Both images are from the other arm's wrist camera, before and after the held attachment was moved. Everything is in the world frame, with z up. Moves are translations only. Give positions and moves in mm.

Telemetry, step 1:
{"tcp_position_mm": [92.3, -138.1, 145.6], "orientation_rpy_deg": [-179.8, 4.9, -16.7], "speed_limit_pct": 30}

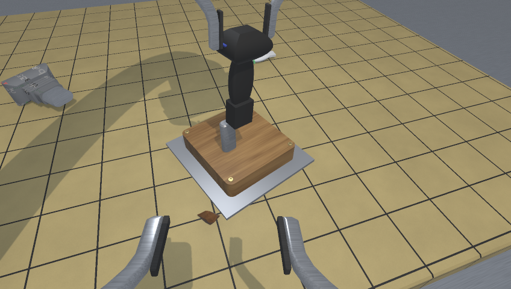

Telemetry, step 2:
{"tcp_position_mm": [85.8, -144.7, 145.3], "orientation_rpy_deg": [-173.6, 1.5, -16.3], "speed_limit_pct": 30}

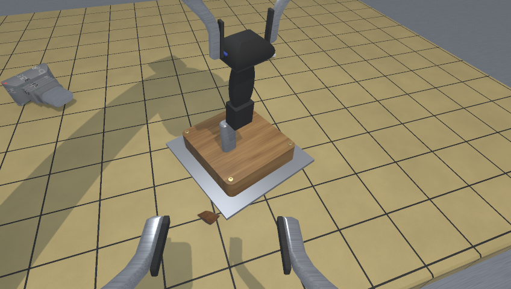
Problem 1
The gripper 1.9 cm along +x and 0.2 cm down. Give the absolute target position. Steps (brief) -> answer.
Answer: Now at [85.8, -144.7, 145.3]
Move by [19.0, 0.0, -2.0]
x: 85.8 + 19.0 = 104.8
y: -144.7 + 0.0 = -144.7
z: 145.3 - 2.0 = 143.3
So: [104.8, -144.7, 143.3]
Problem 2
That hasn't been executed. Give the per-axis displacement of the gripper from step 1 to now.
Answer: [-6.5, -6.6, -0.3]
